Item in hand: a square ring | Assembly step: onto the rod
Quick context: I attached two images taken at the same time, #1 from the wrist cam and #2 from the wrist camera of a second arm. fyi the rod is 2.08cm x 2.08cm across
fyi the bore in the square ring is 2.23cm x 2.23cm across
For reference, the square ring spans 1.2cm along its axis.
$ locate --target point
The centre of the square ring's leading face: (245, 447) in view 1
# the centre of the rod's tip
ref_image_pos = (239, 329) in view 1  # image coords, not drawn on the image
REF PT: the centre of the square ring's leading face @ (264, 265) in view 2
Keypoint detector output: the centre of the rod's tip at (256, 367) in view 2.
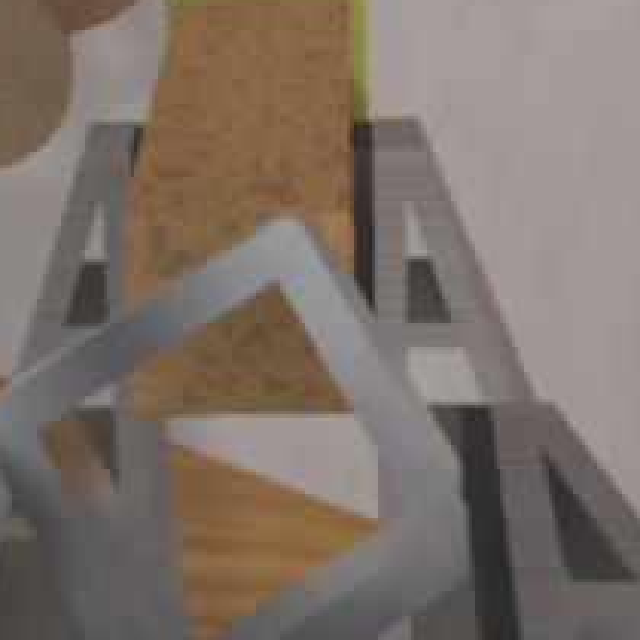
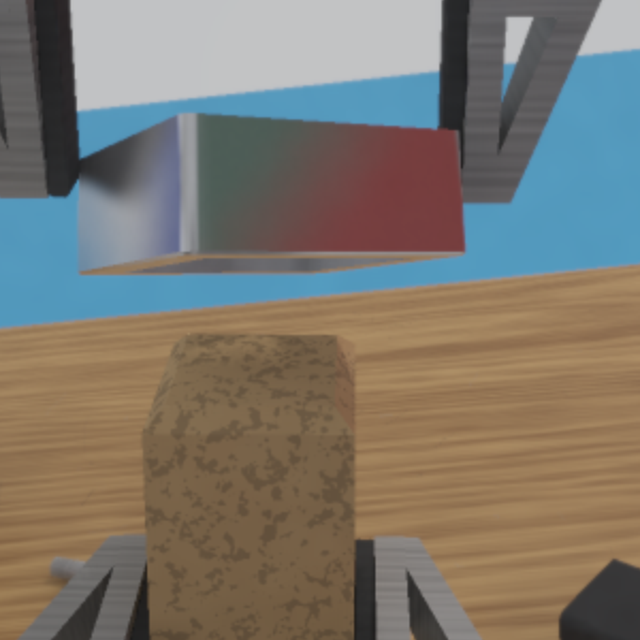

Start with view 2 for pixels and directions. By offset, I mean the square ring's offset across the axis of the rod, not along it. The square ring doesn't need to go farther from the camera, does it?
Yes, it does.
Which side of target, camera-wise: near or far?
Near.
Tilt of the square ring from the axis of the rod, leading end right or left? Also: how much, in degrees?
0°
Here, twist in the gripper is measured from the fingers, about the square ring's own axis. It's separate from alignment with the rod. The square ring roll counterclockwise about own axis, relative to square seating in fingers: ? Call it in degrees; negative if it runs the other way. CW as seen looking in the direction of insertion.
31
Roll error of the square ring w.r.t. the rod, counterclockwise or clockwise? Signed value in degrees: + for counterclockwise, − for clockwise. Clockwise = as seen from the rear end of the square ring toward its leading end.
31
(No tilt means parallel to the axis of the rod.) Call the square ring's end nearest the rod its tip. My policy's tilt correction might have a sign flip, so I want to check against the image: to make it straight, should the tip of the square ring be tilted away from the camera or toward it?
The tip should be tilted away from the camera.
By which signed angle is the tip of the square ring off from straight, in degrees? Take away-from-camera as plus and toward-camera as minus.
-24°
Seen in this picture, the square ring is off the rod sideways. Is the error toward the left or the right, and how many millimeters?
Toward the right, 1 mm
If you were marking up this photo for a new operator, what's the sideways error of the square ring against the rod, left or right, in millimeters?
Right, 1 mm
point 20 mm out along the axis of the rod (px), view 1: (223, 476)
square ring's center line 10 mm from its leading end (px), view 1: (232, 478)
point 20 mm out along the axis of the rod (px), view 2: (253, 185)
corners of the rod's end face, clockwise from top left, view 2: (188, 334), (337, 334), (334, 406), (164, 405)
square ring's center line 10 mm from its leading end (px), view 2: (262, 167)
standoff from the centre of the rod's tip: 13 mm
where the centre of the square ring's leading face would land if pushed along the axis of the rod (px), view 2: (266, 380)
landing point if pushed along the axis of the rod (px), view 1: (253, 358)
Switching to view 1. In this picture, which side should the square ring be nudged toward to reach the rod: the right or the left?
It should be nudged toward the left.
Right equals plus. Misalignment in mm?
2 mm
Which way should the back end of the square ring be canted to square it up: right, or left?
It should be canted right.
